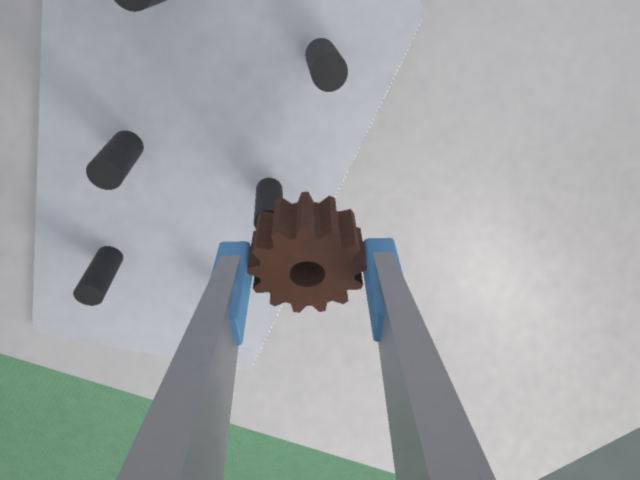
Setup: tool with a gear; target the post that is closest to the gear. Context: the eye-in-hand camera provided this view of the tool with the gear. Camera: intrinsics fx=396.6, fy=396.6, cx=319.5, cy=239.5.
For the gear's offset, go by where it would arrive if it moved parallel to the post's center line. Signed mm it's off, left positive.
-14 mm
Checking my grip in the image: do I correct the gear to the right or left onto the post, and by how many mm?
Left, 14 mm
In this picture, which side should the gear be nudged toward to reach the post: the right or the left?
It should be nudged toward the left.
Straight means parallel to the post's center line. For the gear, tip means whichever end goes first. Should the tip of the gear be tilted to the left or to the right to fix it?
The tip should be tilted to the left.
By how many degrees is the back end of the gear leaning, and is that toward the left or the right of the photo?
4°, toward the left.
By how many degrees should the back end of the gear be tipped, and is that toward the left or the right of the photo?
4°, toward the right.
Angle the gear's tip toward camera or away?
away
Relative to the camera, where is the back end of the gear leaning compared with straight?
Away from the camera
